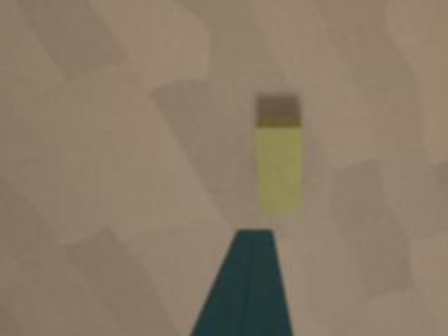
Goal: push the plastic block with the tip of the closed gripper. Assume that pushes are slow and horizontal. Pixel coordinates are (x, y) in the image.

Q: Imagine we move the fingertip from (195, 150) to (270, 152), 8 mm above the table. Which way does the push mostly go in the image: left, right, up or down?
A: right

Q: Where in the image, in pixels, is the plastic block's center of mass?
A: (279, 164)

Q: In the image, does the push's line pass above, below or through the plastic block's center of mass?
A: Above it

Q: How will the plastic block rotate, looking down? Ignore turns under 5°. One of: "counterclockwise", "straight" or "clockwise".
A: clockwise
